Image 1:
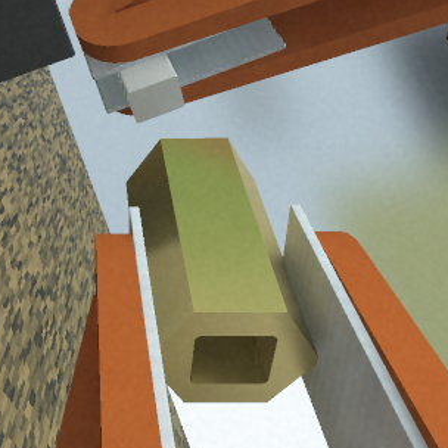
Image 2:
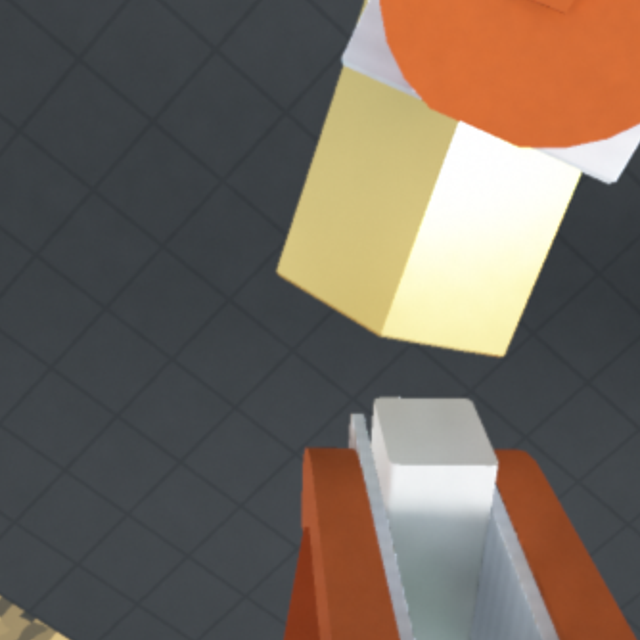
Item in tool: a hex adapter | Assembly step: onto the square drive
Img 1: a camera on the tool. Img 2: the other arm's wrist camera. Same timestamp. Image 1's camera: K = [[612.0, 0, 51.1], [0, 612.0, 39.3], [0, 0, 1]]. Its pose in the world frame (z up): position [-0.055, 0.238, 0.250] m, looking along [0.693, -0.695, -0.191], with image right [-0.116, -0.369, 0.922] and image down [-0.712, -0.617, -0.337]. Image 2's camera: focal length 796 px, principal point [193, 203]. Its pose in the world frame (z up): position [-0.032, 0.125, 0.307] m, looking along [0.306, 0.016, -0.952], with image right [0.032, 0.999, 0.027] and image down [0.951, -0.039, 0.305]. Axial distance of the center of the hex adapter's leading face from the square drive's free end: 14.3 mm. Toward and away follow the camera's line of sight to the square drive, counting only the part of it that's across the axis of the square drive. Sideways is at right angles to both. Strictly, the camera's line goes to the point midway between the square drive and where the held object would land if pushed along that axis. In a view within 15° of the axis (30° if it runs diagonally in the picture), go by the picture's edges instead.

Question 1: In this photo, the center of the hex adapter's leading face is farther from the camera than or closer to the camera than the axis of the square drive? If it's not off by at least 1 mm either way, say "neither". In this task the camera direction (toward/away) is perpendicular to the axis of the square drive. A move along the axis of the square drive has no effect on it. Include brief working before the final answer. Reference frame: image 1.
Image 1: leading end at [189, 180], square drive at [156, 100]
Image 2: leading end at [389, 296], square drive at [432, 429]
Let g be the gap along the axis, d the offset away from image 1's camera, and s the offset to the right in image 1
s ≈ -0.3 mm
In image 1 it looks 14.5 mm out along the axis: 0.8 g + 0.59 d = 14.5
In image 2 it looks -4.7 mm across the axis (right is positive): -0.94 d + 0.35 s = -4.7
Solving: g = 14.5 mm, d = 4.9 mm
So: farther

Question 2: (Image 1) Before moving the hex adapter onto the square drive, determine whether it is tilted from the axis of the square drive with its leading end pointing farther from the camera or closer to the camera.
farther

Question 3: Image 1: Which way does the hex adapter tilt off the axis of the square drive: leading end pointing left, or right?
right

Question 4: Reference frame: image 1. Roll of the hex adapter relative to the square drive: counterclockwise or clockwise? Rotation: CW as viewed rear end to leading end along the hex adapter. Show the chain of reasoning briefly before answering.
Across its leading end, its midline runs from [129, 181] to [250, 179]
Matched to the square drive, that would run from [131, 193] to [249, 166]
So it's rolled about 16° clockwise
So: clockwise

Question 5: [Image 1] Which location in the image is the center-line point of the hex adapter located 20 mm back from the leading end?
[213, 279]

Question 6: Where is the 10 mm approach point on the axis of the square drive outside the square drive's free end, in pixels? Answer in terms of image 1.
[175, 144]

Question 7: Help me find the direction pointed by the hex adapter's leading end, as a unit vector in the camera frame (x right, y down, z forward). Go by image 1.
[0.03, -0.50, 0.86]

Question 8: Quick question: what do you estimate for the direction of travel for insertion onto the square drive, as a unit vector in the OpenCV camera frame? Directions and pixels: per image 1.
[-0.21, -0.68, 0.71]

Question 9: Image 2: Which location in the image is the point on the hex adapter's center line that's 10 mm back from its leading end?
[429, 188]

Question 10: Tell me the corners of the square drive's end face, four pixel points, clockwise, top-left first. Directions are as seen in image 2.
[373, 397], [470, 398], [500, 466], [390, 465]

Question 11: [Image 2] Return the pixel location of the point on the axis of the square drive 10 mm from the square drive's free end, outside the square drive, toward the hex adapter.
[442, 338]

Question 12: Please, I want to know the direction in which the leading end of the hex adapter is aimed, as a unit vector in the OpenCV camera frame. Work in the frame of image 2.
[-0.27, 0.93, 0.26]

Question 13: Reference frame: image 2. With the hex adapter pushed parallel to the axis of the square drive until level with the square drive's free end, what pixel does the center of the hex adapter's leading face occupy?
[379, 429]

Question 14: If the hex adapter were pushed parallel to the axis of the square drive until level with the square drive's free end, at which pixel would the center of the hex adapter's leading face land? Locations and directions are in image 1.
[161, 115]

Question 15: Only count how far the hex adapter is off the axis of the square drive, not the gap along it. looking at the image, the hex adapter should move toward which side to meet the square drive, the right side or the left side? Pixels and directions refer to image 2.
the right side

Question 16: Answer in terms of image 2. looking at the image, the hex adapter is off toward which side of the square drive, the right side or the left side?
the left side
